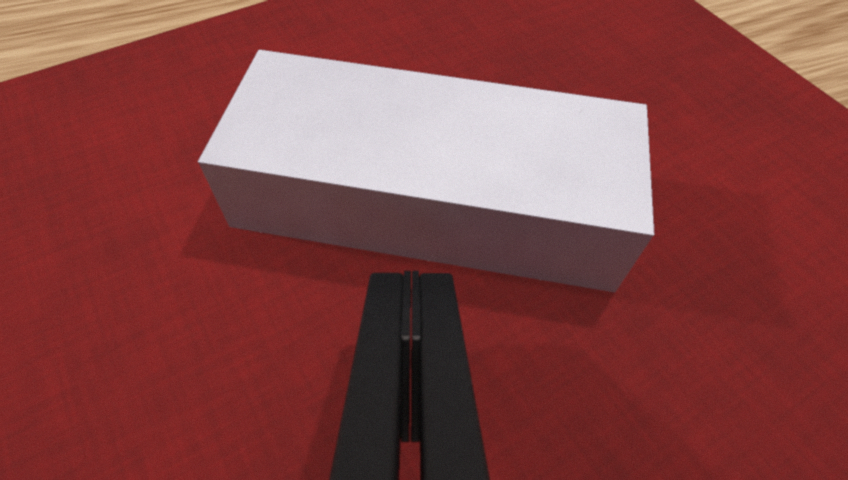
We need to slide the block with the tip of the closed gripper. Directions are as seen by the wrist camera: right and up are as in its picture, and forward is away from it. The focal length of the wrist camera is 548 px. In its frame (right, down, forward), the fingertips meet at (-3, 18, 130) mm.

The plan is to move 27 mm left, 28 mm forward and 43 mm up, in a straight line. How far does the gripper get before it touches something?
About 21 mm

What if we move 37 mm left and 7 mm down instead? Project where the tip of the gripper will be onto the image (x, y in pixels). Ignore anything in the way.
(256, 343)
